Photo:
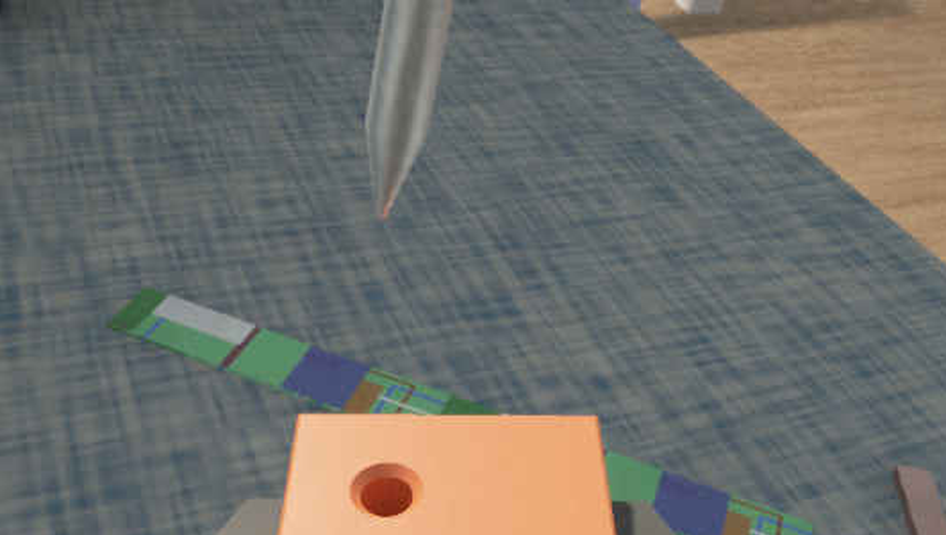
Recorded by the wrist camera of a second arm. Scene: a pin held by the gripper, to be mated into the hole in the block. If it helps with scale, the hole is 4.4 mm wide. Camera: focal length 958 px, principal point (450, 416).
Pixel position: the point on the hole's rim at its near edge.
(387, 510)

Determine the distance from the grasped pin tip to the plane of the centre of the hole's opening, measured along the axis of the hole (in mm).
23 mm

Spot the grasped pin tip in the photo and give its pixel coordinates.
(380, 216)

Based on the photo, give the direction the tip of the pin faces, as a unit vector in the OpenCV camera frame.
[-0.20, 0.81, 0.55]

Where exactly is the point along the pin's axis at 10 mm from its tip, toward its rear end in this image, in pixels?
(406, 71)

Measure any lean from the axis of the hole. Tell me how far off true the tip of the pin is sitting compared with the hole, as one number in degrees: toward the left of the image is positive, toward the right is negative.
12°

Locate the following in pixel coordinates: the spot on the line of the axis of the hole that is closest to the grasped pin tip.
(372, 257)

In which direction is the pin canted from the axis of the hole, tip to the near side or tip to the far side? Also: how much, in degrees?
near side, 9 deg

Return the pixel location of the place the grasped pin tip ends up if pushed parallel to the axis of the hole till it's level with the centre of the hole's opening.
(392, 447)

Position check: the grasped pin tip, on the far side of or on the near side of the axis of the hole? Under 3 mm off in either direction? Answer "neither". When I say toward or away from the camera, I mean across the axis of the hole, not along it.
far side

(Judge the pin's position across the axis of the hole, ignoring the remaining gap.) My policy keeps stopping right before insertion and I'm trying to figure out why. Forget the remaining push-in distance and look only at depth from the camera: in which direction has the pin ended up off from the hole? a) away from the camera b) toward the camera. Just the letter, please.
a

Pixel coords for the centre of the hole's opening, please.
(386, 489)

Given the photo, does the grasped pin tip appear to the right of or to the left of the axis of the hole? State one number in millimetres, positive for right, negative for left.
+1

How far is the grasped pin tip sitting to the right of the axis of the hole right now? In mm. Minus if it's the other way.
+1
